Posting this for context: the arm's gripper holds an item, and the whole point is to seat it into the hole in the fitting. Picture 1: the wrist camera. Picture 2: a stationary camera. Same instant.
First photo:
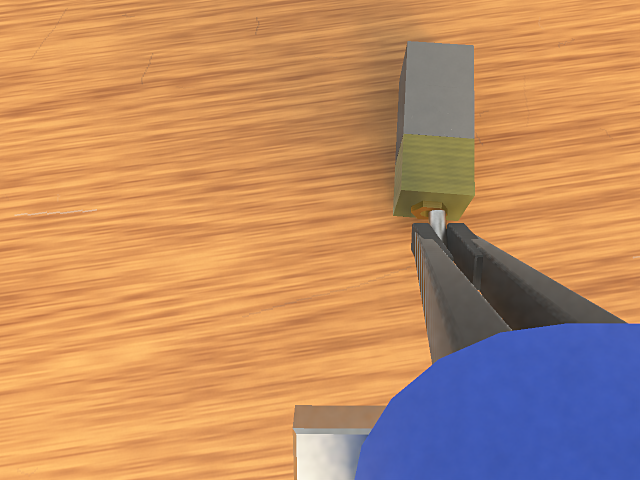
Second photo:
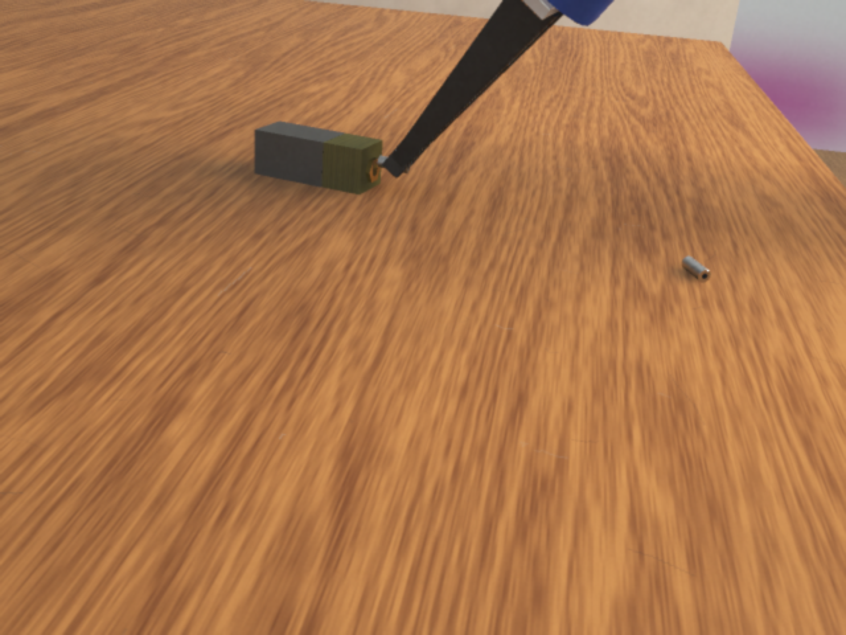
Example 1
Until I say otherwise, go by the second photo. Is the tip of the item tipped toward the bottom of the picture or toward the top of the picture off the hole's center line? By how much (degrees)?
up, 2°

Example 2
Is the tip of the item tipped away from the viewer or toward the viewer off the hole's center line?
toward

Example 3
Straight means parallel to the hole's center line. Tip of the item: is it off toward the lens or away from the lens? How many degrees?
Toward the lens, 6°
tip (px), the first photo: (436, 212)
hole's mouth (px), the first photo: (429, 213)
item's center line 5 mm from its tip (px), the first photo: (437, 225)
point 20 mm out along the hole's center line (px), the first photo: (428, 264)
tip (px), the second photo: (379, 161)
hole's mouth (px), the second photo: (375, 170)
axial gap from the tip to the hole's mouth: 1.4 mm
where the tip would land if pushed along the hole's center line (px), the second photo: (377, 160)
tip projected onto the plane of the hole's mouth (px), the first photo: (437, 209)

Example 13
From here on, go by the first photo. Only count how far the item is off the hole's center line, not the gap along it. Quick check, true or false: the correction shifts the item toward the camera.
False

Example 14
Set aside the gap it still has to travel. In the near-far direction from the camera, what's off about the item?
It's too near the camera.
